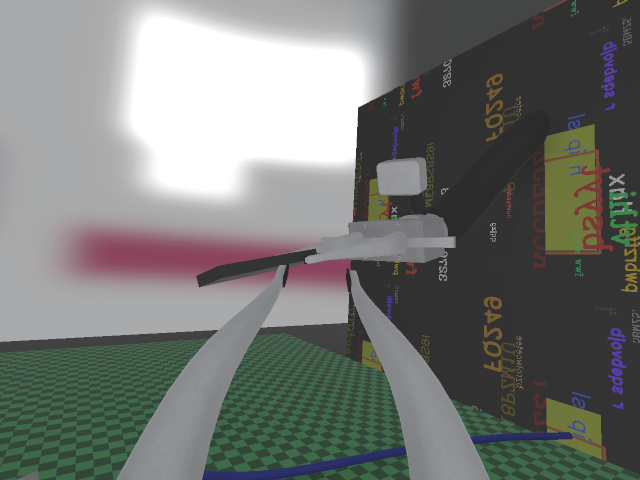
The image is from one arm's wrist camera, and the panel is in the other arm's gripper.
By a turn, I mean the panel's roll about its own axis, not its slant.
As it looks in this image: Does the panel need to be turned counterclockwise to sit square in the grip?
no
